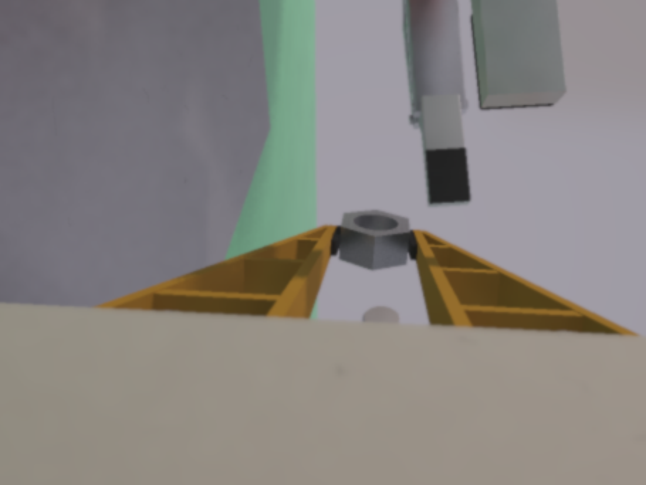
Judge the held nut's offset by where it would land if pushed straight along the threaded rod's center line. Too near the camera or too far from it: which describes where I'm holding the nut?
Too far from it.
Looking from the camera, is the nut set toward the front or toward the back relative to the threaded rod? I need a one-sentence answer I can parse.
It is set toward the back.
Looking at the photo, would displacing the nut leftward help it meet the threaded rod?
No
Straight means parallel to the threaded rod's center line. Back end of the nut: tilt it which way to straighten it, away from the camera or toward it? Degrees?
Toward the camera, 11.2°
